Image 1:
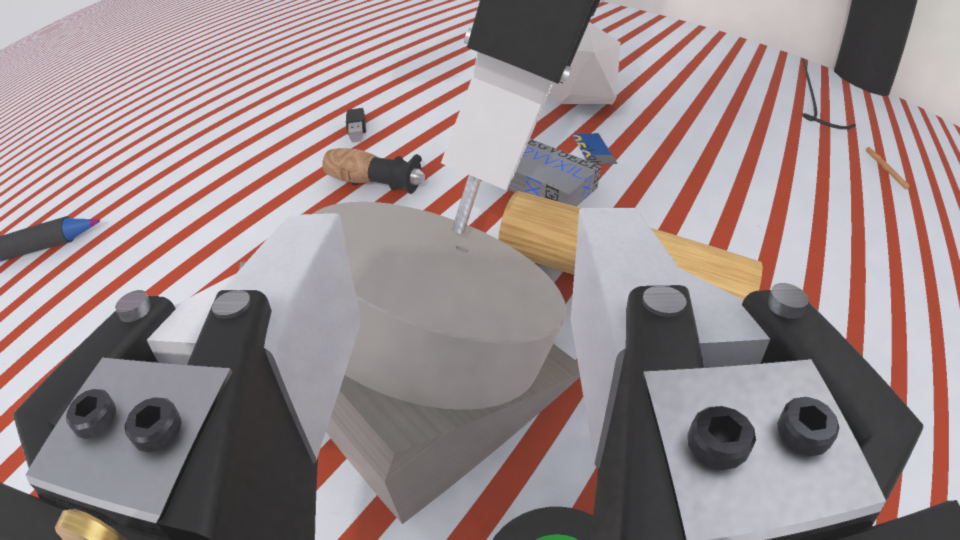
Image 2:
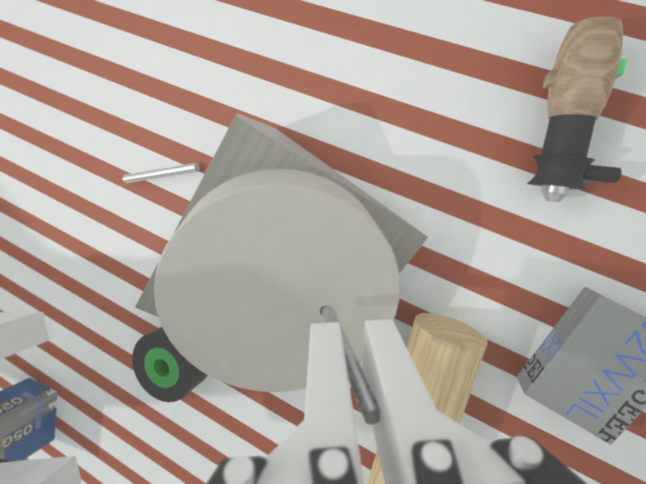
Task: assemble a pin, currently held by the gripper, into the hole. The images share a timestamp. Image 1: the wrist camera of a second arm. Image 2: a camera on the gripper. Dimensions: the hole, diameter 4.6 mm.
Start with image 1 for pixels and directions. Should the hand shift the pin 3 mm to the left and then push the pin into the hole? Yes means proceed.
No. That move goes the wrong way. Tilt the pin's tail end 3° to the right and 6° nearer to the camera, pivoting on its tip. Move the pin 3 mm to the right. Then guide it straight in.

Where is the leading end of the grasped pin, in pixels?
[457, 231]

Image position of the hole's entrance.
[462, 249]

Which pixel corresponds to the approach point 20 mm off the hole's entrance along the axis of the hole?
[482, 193]

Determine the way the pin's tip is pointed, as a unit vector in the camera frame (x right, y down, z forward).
[-0.30, 0.91, 0.27]

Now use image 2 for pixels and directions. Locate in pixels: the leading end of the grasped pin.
[328, 311]

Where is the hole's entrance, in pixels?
[326, 310]

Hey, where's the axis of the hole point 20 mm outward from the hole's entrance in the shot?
[333, 349]

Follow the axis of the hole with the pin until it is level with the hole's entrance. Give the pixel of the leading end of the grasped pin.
[326, 302]

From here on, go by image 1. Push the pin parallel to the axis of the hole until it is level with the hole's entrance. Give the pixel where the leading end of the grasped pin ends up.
[452, 245]
